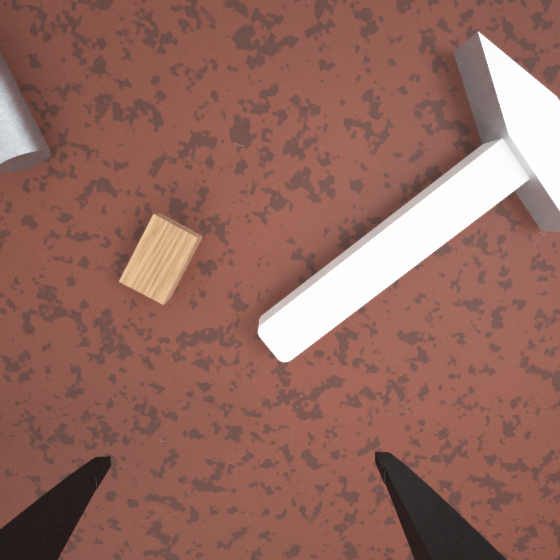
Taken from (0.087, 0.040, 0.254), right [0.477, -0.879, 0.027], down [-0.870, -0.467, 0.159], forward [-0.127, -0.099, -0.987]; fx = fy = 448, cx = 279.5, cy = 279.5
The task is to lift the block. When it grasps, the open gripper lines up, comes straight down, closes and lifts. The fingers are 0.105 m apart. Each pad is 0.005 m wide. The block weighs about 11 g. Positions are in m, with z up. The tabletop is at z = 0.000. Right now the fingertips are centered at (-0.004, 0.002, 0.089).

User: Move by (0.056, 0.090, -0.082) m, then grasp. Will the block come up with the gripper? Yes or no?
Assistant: No

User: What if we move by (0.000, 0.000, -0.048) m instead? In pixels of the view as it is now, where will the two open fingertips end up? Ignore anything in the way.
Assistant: (144, 407) and (352, 404)

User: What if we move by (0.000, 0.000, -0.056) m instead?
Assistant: (148, 400) and (349, 398)

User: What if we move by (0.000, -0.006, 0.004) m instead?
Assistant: (121, 472) and (390, 467)

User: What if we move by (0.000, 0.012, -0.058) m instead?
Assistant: (128, 388) and (329, 386)

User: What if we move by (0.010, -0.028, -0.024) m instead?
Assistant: (196, 440) and (427, 437)

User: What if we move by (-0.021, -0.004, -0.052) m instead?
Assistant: (134, 441) and (336, 438)

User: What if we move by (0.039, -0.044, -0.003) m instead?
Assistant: (255, 423) and (514, 420)
